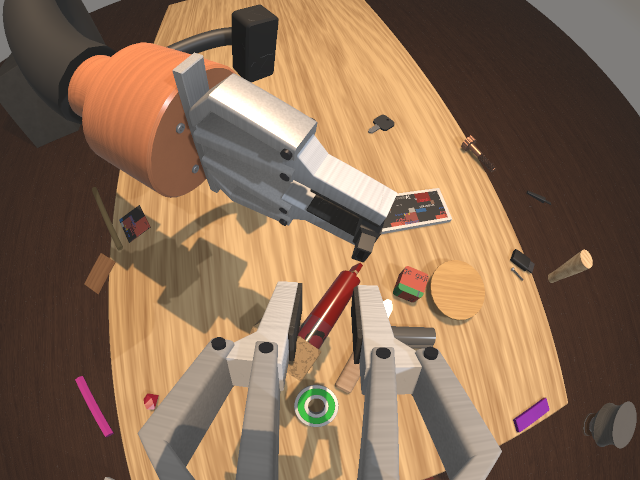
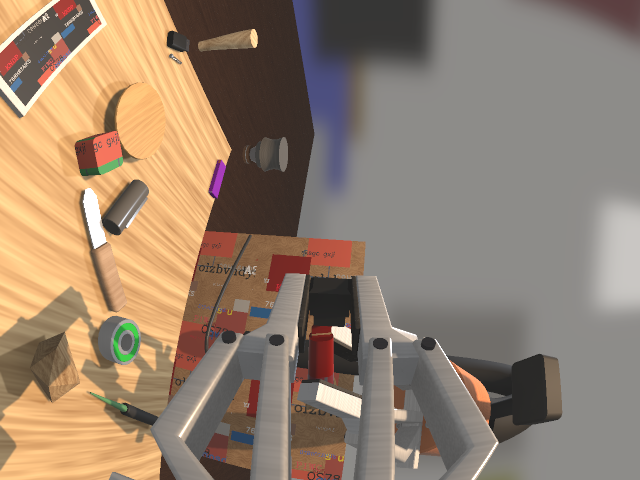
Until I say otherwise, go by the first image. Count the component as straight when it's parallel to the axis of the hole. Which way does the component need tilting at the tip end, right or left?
Left
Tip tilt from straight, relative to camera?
3° away from the camera.
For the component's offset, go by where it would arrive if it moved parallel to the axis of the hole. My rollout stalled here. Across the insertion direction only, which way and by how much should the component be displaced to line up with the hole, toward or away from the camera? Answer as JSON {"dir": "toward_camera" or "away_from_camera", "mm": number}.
{"dir": "toward_camera", "mm": 3.8}
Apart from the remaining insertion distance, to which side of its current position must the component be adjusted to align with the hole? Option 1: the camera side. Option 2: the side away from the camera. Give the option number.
1
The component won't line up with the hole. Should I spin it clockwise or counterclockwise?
Spin it 12° counterclockwise.
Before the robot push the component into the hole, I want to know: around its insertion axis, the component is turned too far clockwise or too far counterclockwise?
Too far clockwise
